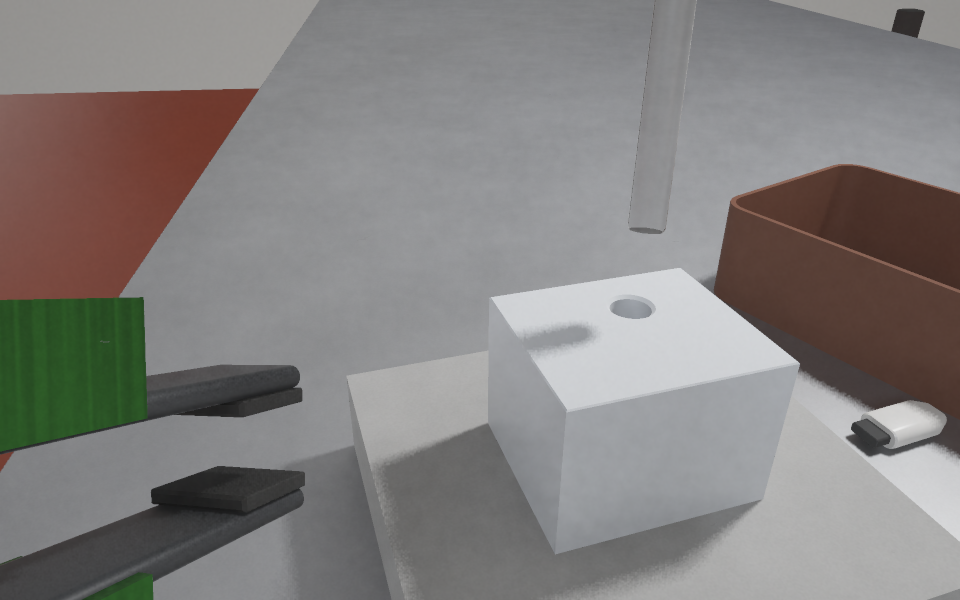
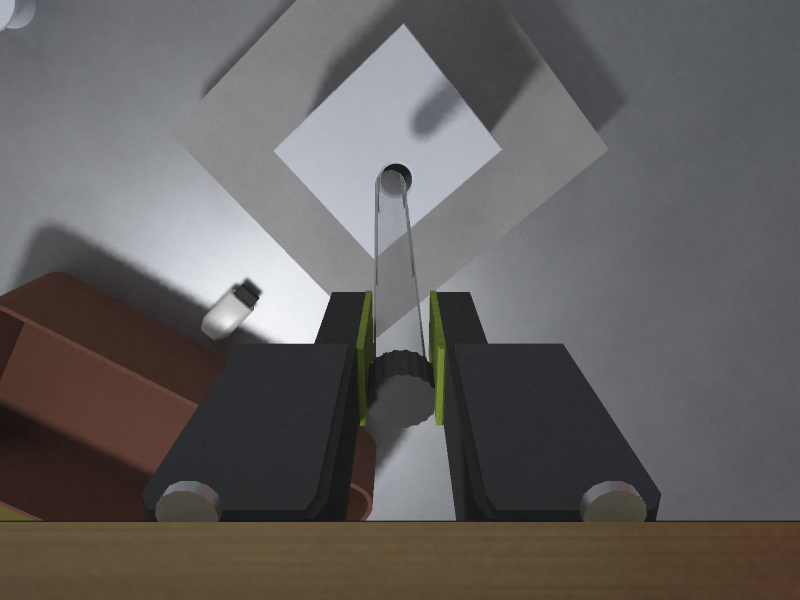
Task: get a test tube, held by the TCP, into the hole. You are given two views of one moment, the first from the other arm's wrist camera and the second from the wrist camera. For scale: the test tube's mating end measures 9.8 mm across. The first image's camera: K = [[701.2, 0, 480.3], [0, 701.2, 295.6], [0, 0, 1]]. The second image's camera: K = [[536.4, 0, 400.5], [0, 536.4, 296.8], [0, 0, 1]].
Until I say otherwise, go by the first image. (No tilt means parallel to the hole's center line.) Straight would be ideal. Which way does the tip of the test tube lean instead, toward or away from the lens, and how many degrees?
Toward the lens, 13°

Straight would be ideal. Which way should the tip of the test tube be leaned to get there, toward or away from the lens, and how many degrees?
Away from the lens, 13°

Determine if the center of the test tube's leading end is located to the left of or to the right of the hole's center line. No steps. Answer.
Right

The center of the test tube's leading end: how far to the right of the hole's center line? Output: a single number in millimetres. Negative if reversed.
1.4

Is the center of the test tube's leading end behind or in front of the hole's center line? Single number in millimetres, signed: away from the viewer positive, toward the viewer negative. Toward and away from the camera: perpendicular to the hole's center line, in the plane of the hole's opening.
-2.3

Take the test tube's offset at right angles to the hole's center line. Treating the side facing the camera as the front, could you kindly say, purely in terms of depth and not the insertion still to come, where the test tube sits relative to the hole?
In front of it
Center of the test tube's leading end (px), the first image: x=646, y=230
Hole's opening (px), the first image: x=631, y=306
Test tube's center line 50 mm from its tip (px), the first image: x=672, y=26
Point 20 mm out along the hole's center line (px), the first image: x=639, y=241
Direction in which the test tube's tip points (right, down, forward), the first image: [-0.06, 0.96, 0.28]
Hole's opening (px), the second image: x=396, y=180
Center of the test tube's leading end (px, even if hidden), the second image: x=390, y=183
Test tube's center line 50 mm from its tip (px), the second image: x=394, y=257
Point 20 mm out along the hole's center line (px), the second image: x=395, y=188
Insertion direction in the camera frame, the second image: [0.00, -0.34, 0.94]
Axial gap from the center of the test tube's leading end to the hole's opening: 24.4 mm
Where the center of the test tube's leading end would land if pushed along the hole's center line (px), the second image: x=391, y=174
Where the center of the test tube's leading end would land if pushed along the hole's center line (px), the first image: x=635, y=311

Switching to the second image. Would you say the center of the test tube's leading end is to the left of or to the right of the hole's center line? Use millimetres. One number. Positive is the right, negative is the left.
-1.8

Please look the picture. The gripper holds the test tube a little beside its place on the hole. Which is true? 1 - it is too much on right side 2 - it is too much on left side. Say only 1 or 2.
2
